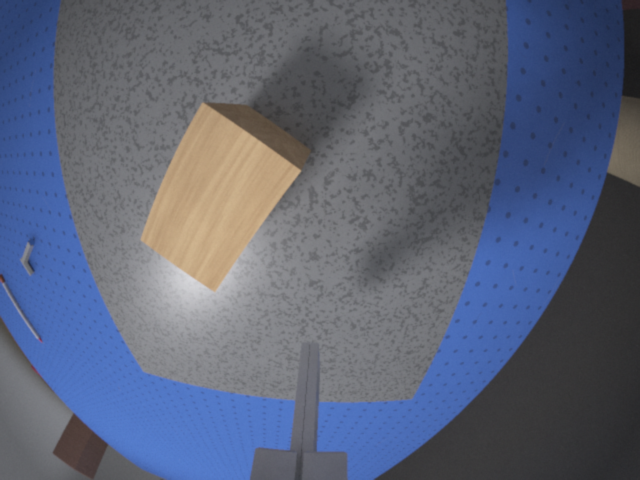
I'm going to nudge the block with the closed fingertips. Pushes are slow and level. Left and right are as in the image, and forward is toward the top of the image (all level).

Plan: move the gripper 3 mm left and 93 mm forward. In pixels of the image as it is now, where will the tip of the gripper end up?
[296, 150]

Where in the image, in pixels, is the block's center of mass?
[228, 189]

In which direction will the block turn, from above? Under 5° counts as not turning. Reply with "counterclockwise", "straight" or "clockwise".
counterclockwise

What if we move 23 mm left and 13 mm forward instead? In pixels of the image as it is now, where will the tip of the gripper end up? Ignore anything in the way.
[259, 334]

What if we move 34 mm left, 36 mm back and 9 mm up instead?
[251, 401]

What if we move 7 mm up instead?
[310, 368]

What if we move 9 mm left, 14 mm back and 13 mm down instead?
[296, 353]

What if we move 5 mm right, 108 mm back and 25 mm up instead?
[319, 464]

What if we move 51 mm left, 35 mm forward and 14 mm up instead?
[179, 315]

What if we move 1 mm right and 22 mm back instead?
[314, 380]

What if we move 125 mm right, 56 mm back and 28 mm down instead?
[476, 362]
